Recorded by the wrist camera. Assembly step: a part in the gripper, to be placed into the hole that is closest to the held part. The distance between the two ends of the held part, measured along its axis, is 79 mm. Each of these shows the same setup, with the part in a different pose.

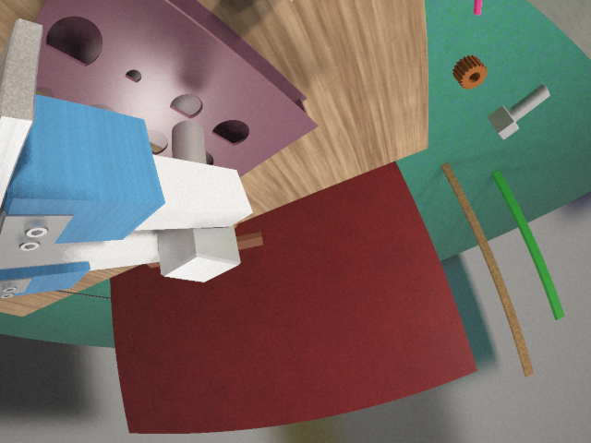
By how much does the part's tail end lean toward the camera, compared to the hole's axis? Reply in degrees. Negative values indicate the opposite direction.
0.0
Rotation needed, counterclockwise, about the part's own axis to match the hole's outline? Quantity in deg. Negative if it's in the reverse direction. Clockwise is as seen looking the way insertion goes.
0.0
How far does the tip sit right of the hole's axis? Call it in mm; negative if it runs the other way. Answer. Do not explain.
0.0
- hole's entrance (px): [186, 107]
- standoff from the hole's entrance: 19.9 mm

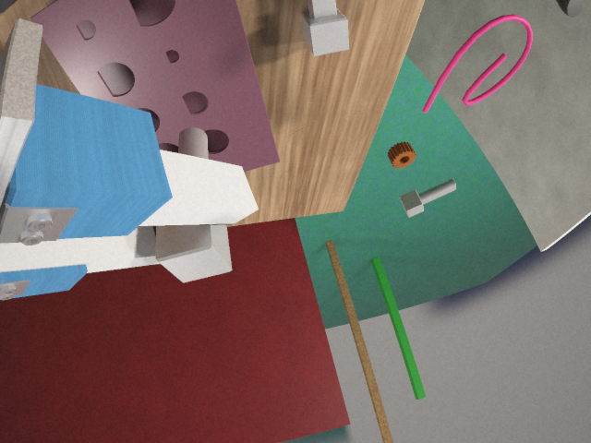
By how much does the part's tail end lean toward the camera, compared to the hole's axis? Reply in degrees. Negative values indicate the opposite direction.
+2.4
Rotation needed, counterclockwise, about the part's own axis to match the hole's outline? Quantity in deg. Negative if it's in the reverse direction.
0.0
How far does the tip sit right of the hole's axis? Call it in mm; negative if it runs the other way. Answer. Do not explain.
-1.0
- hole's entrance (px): [193, 103]
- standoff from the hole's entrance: 36.7 mm

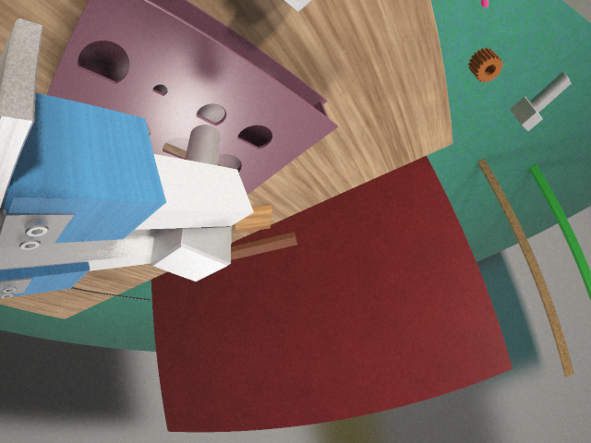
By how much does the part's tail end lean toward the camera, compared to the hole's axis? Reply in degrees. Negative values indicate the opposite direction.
+4.5
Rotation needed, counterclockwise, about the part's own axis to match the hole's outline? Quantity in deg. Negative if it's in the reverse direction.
+3.6
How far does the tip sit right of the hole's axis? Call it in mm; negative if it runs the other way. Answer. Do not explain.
-4.1
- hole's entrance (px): [211, 115]
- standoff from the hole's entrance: 27.1 mm

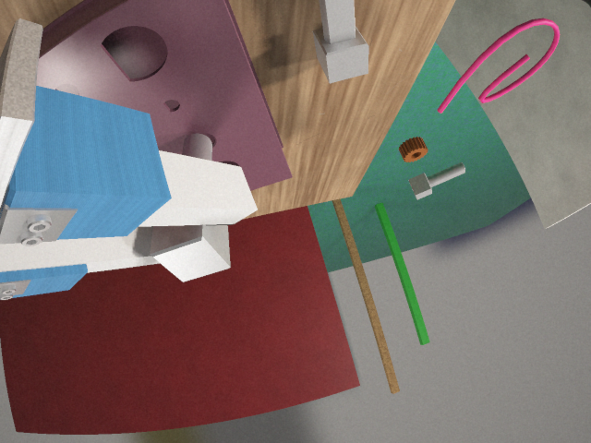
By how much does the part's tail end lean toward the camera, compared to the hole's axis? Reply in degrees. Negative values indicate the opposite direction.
+18.2
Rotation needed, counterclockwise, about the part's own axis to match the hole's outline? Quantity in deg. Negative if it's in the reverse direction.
-2.7
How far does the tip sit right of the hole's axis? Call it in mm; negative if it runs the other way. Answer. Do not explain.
-1.9
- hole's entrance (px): [200, 143]
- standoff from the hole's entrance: 5.2 mm

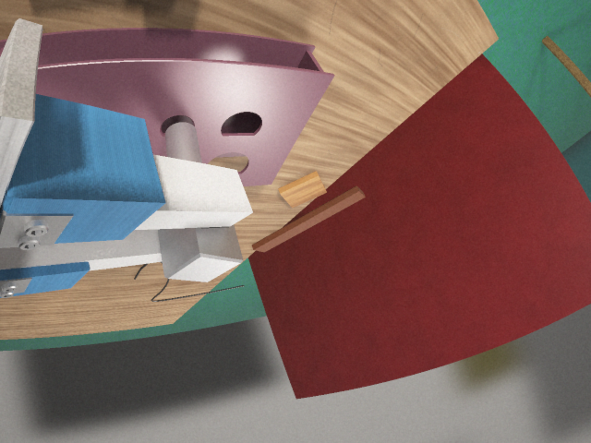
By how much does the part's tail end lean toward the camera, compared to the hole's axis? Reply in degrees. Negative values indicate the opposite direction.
+1.6
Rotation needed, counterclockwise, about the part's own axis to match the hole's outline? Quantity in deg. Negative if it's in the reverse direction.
+32.4
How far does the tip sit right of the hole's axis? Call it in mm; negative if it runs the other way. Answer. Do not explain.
+1.4
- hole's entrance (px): [177, 128]
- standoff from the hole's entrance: 2.7 mm

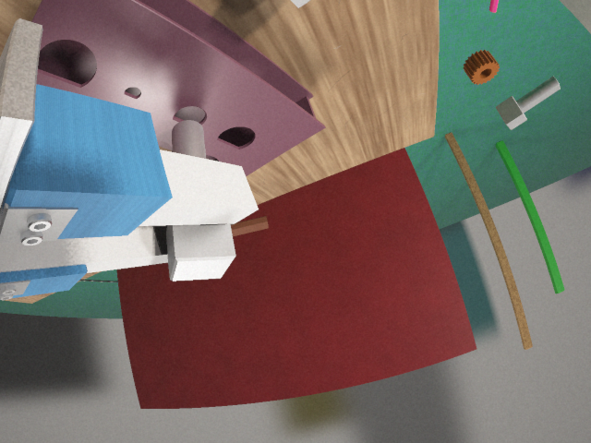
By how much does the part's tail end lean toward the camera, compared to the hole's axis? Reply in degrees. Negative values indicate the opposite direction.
+5.9
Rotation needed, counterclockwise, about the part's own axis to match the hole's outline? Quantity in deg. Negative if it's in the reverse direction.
-27.1
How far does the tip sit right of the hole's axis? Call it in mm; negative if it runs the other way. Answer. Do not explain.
-2.0
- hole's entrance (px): [189, 118]
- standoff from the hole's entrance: 9.6 mm

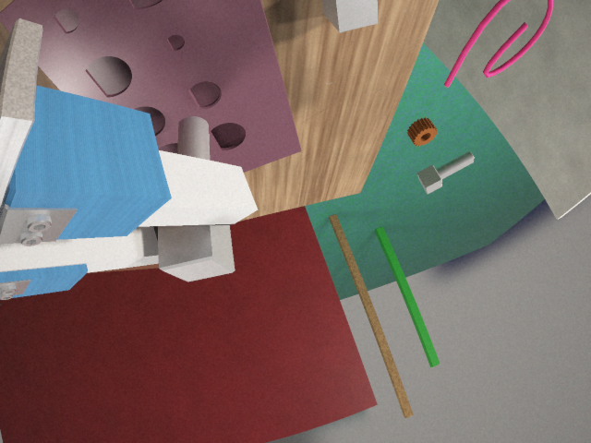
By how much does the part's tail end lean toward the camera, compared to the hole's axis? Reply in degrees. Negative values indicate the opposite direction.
-3.8
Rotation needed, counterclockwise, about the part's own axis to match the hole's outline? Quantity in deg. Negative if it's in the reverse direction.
-1.0
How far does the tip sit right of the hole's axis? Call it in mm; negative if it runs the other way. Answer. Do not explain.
-8.7
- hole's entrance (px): [203, 96]
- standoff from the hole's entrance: 13.8 mm
